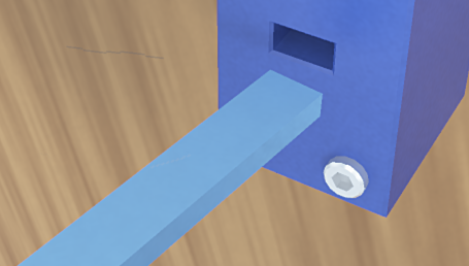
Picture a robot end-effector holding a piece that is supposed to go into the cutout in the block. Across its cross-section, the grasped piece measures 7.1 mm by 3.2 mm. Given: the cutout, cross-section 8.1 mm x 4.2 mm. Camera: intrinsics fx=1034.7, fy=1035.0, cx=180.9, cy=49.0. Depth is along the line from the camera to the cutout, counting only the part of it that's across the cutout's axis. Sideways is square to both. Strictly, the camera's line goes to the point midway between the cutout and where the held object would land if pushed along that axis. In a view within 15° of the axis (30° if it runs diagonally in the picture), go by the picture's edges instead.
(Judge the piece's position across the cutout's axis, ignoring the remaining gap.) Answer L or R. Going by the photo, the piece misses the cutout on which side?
R
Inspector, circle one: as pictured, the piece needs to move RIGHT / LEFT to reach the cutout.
Left
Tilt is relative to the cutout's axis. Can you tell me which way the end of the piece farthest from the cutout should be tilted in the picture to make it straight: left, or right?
Right
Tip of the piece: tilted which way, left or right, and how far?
8° to the right
